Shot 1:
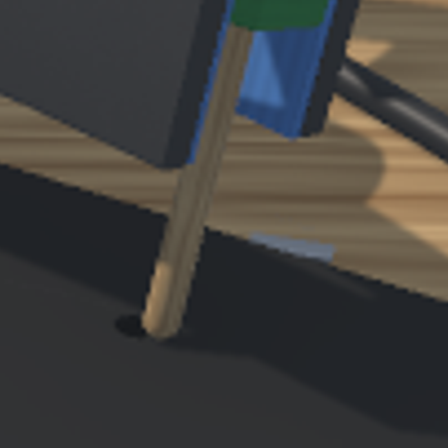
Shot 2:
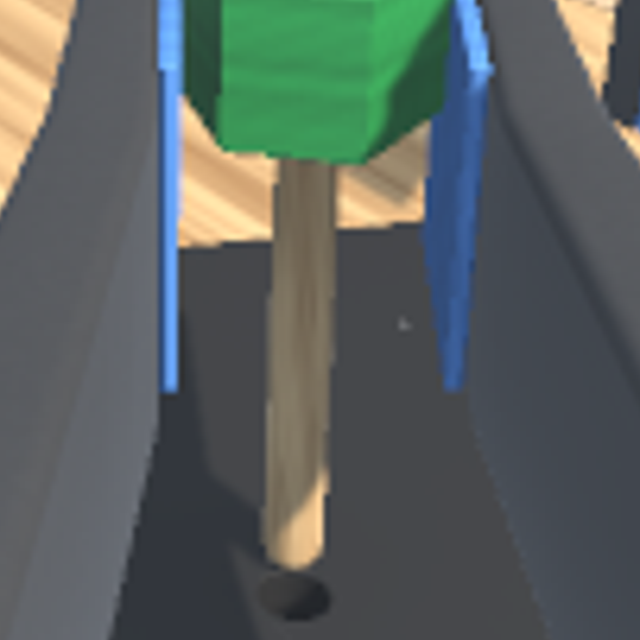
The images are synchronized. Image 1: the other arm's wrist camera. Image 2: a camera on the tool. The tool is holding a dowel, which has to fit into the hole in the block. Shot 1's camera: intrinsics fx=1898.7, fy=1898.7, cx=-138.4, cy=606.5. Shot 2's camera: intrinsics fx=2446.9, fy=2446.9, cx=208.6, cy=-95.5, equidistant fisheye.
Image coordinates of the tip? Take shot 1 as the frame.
(158, 336)
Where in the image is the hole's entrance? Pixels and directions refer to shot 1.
(137, 326)
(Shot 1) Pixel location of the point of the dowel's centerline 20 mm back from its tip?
(199, 171)
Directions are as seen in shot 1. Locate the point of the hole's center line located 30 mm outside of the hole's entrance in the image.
(177, 79)
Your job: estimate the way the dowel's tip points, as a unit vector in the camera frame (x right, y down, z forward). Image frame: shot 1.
[-0.14, 0.81, 0.58]
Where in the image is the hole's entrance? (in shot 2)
(293, 594)
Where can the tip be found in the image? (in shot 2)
(292, 561)
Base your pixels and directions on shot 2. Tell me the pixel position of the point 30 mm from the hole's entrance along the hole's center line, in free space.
(362, 242)
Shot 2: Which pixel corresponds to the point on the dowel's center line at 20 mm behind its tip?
(301, 334)
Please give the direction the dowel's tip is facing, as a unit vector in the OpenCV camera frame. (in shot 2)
[-0.01, 0.89, 0.46]
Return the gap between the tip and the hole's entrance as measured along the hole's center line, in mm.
0.2 mm
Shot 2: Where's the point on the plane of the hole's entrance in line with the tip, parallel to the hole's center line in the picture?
(291, 563)
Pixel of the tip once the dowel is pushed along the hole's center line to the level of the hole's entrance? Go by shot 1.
(157, 338)
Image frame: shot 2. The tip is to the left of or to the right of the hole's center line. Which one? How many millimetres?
Left, 0.6 mm
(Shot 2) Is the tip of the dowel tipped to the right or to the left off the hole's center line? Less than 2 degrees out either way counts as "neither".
Right
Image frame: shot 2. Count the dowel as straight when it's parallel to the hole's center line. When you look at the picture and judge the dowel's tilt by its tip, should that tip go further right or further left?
The tip should go further left.
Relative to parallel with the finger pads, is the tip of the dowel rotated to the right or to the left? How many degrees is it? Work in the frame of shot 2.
0 degrees
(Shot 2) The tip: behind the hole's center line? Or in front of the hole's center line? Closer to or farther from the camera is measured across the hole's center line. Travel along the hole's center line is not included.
Behind
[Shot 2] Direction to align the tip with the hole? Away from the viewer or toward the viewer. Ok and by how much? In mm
Toward, 3.2 mm
